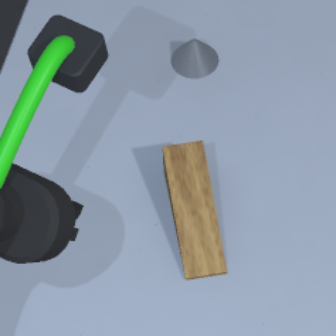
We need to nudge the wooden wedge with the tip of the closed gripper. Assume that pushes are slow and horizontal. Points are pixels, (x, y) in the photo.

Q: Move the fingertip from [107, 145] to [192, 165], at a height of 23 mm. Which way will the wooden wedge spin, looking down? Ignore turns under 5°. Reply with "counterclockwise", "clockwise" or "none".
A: clockwise

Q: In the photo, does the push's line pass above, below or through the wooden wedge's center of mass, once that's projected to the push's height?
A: Above it

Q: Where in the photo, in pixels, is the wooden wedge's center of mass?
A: [191, 198]
